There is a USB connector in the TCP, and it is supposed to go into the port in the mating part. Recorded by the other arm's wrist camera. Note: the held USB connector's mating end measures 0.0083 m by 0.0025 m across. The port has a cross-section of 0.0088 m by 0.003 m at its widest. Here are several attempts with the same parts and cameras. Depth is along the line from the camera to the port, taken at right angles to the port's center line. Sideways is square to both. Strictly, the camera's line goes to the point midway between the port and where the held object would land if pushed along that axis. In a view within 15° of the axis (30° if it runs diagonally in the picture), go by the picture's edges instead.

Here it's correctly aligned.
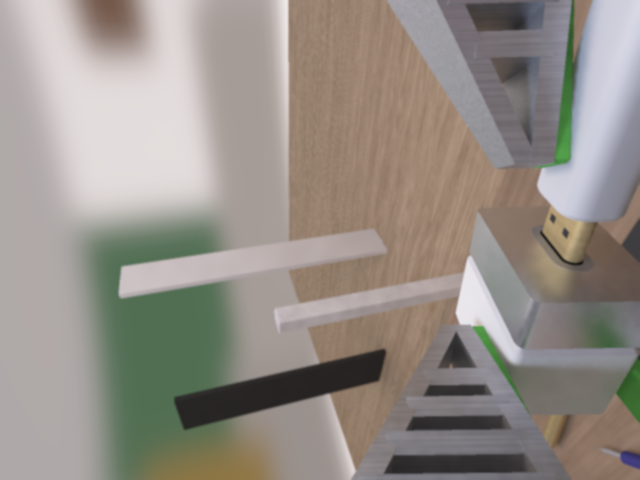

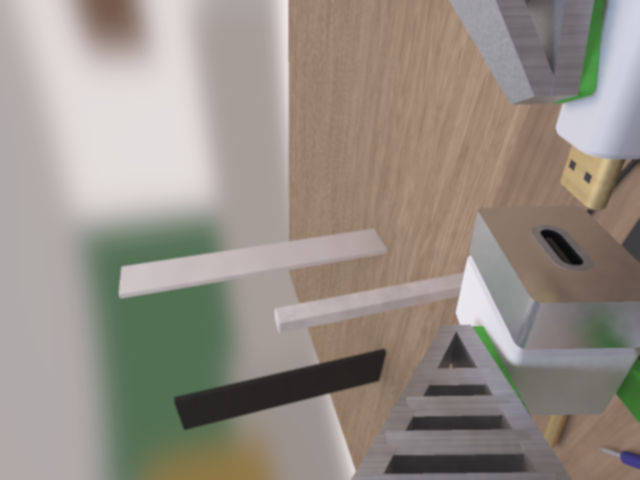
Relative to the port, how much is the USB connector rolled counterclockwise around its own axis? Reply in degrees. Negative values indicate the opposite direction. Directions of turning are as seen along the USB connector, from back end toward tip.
0
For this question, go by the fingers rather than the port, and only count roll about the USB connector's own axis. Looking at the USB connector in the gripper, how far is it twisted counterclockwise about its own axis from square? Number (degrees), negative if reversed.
0
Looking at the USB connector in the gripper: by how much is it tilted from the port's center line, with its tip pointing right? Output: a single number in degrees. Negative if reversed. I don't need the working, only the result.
0
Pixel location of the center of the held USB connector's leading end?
(581, 195)

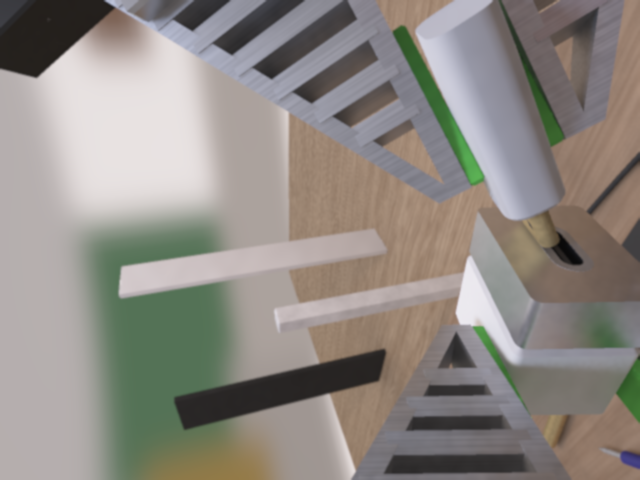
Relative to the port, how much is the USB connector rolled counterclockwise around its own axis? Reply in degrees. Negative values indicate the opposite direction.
0
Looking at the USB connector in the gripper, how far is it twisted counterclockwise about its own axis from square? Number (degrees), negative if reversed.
0
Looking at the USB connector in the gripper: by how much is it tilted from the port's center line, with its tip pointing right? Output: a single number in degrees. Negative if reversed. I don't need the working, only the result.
26
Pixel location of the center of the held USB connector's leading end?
(540, 230)

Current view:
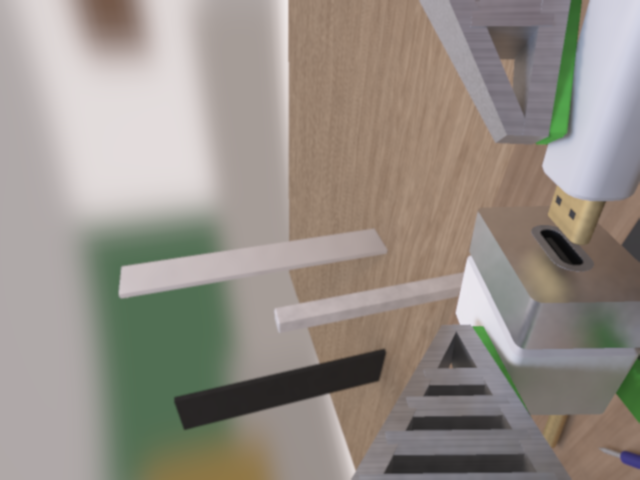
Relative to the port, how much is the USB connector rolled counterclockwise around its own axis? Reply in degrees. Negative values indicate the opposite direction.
0
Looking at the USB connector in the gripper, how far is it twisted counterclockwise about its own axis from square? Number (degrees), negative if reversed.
11
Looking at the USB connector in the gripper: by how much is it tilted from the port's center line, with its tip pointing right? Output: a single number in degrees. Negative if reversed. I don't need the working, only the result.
0
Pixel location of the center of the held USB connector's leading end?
(567, 228)

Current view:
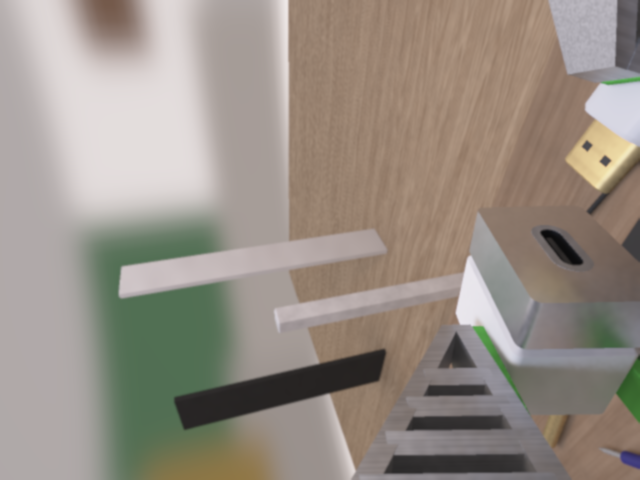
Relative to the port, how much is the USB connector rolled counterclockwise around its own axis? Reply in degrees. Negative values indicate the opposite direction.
12
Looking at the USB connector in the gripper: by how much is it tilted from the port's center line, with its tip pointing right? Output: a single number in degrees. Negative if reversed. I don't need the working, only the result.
-18
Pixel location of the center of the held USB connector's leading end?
(585, 175)

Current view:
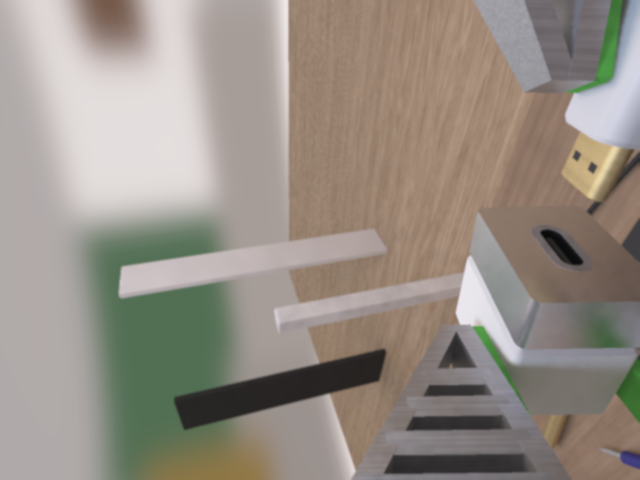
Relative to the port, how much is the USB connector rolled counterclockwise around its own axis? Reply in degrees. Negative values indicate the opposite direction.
0
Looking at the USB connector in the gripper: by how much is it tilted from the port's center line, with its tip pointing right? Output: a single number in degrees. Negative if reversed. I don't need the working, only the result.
-6
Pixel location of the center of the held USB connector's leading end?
(582, 187)

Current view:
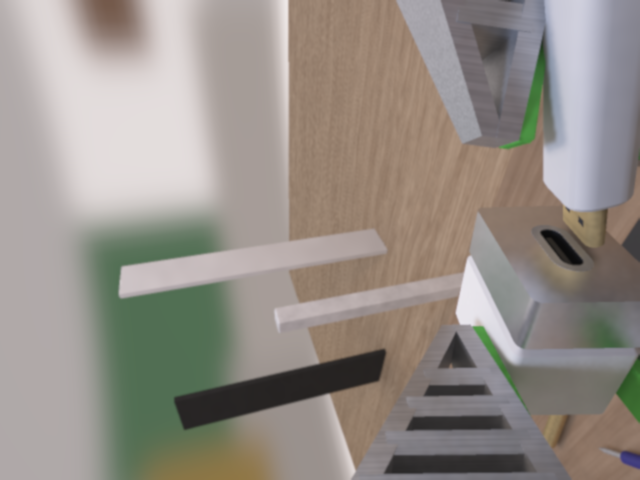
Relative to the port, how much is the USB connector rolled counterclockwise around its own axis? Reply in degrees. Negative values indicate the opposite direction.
0
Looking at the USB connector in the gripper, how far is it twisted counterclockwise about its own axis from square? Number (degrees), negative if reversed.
0
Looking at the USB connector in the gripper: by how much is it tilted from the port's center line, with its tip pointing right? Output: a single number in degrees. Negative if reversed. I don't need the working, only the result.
13
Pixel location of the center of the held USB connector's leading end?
(582, 231)

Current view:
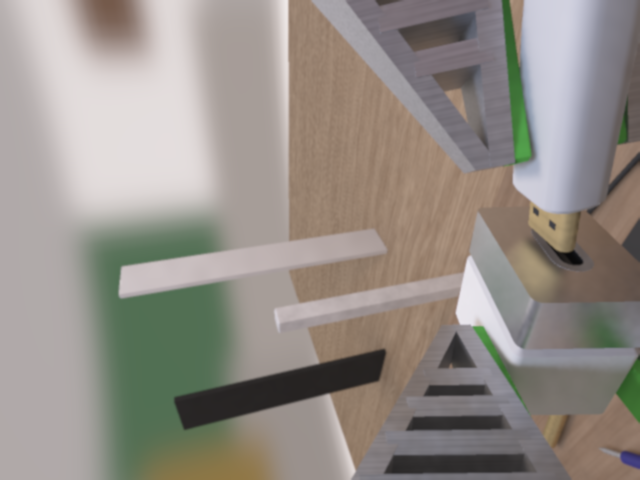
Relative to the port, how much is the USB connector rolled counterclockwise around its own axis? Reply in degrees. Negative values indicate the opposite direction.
9
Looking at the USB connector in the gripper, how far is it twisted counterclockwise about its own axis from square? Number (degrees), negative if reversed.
9
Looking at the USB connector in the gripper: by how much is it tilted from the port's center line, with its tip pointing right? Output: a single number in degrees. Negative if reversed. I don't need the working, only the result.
8
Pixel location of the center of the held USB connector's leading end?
(550, 235)
